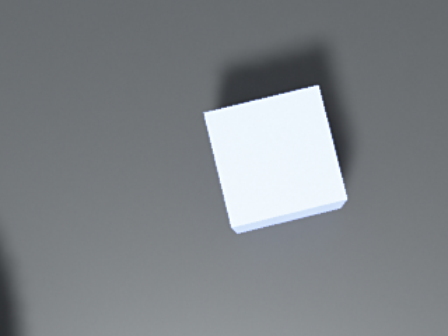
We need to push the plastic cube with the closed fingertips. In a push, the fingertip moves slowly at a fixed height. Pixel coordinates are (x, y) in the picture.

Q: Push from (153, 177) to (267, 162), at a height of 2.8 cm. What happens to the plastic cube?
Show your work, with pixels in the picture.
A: In the picture, it goes mostly right.
The center of mass is at (275, 163).
The push's line passes through the center of mass.
Pushing right, through the center of mass, slides it with almost no turn.
Answer: It slides along with almost no turn.
